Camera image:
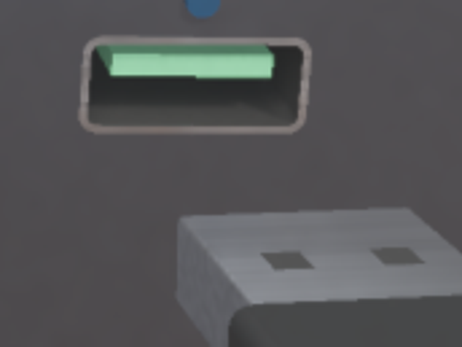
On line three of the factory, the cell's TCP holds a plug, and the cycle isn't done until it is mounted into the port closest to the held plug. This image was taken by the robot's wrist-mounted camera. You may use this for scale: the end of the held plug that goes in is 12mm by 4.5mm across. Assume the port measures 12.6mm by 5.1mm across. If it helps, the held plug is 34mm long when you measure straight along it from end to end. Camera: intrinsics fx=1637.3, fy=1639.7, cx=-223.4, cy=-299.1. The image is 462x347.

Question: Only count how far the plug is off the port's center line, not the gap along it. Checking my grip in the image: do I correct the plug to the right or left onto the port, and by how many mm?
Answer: Left, 0.7 mm

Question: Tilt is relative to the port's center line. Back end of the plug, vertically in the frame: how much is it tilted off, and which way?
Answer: 6°, up

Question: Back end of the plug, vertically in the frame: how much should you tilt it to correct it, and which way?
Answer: 6°, down

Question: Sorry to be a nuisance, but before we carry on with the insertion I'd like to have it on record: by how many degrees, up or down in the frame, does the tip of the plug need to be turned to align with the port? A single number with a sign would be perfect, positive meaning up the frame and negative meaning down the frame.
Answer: +6°

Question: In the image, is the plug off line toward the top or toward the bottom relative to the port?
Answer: Toward the bottom

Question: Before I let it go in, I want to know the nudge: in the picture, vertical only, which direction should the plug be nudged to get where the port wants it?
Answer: Up

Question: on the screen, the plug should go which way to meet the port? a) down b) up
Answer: b

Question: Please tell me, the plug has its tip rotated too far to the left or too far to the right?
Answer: Too far to the left.

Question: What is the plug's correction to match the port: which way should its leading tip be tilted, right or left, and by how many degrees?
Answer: Right, 3 degrees
